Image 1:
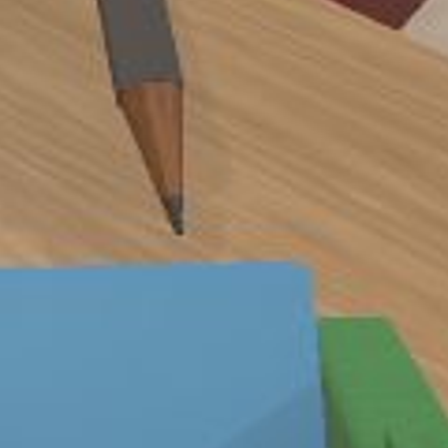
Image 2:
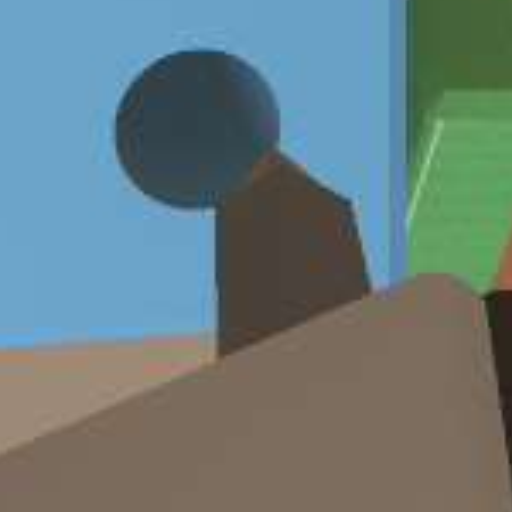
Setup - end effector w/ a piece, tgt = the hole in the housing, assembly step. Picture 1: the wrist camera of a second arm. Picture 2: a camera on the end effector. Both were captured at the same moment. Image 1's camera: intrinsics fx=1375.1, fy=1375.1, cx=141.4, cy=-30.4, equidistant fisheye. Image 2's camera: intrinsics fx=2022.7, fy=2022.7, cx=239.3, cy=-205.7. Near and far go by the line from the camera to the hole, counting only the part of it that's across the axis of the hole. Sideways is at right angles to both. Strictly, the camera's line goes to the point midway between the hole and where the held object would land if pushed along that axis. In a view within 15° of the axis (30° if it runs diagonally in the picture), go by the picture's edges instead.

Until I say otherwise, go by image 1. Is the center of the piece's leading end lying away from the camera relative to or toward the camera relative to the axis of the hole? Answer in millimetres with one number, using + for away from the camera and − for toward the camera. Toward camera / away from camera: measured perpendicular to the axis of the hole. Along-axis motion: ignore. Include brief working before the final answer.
Image 1: leading end at (179, 234), hole at (148, 296)
Image 2: leading end at (273, 154), hole at (197, 129)
Let g be the gap along the axis, d the offset away from image 1's camera, and s the offset to the right in image 1
s ≈ 4.1 mm
In image 1 it looks 7.2 mm out along the axis: 0.97 g - 0.23 d = 7.2
In image 2 it looks 3.5 mm out along the axis: 0.34 g - 0.84 d + 0.42 s = 3.5
Solving: g = 7.7 mm, d = 1.0 mm
So: 1.0

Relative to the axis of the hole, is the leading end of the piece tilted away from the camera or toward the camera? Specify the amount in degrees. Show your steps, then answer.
Leading end at (179, 234)
20 mm back along its center line: (148, 85)
If it were straight, that would be at (170, 79)
The difference has a component of 3.2 px away from the camera
At about 3.06 px/mm, that's 3.2 / 3.06 = 1.0 mm
Its rear end leans asin(1.0 / 20) = 3° that way, so its leading end points toward the camera
So: Toward, 3°

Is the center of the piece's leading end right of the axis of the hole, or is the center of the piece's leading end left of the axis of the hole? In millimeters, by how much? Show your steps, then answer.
Leading end at (179, 234), hole at (148, 296)
Gap along the axis ≈ 7.6 mm
Pushed straight in, it lands at (183, 296)
Its miss has a component of 35.3 px right
Scale that way ≈ 8.58 px/mm
Offset = 35.3 / 8.58 = 4.1 mm
So: Right, 4.1 mm

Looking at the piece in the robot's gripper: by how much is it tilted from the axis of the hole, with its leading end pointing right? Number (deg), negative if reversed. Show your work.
Leading end at (179, 234)
20 mm back along its center line: (148, 85)
If it were straight, that would be at (170, 79)
The difference has a component of 22.2 px left
At about 8.04 px/mm, that's 22.2 / 8.04 = 2.8 mm
Its rear end leans asin(2.8 / 20) = 8° that way, so its leading end points right
So: 8

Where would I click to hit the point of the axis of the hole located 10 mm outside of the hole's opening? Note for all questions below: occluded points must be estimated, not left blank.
(143, 214)

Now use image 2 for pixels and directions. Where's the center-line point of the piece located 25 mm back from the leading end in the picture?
(287, 276)

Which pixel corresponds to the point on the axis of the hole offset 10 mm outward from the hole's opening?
(217, 178)

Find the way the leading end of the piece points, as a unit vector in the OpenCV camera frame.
[-0.02, -0.10, 1.00]

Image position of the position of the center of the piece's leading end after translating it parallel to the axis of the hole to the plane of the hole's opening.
(255, 118)
